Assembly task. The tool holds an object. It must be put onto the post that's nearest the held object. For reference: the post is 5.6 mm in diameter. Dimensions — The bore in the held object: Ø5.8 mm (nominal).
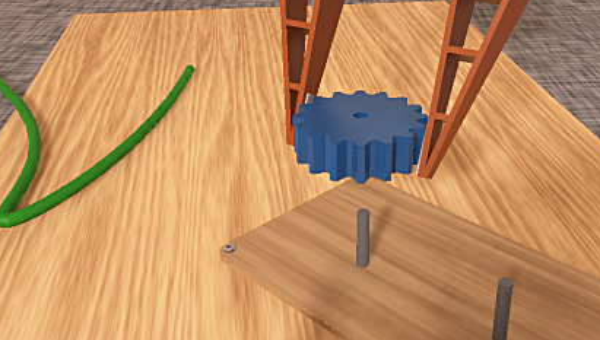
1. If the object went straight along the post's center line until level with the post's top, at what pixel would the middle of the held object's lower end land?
[359, 218]
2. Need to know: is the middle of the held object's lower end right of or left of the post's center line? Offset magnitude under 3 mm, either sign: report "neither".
neither
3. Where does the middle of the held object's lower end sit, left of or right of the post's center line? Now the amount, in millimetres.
1.5 mm left
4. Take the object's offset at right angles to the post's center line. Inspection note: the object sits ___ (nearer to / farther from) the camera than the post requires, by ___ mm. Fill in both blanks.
Nearer to, 5.2 mm
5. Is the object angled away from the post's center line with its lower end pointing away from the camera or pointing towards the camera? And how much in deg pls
0 degrees
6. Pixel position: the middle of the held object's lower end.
[360, 151]
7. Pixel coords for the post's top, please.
[363, 212]
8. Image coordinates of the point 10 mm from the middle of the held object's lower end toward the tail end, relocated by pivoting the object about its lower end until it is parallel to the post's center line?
[360, 128]
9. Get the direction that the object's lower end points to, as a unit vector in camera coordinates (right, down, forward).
[-0.02, 0.91, 0.42]
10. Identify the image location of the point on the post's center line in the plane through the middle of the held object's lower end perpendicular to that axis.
[364, 145]
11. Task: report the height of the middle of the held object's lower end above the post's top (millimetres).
31.9
